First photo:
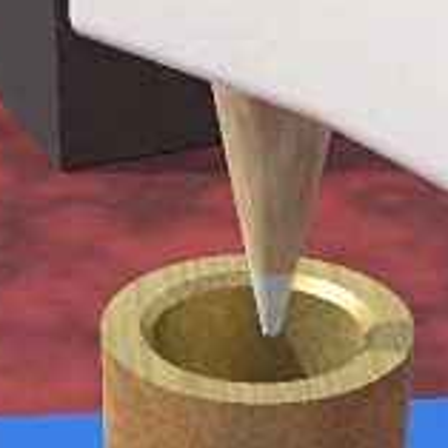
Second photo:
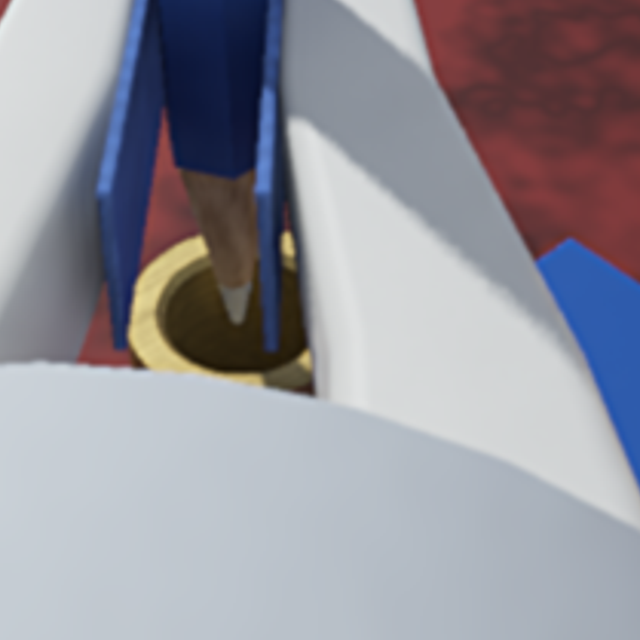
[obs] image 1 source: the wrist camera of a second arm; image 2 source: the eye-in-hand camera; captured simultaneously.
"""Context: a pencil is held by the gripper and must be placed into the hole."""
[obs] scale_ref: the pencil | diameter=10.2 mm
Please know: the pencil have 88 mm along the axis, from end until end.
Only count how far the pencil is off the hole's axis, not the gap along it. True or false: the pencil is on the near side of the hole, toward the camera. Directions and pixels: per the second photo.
True

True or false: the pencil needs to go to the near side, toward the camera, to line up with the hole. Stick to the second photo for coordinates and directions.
False
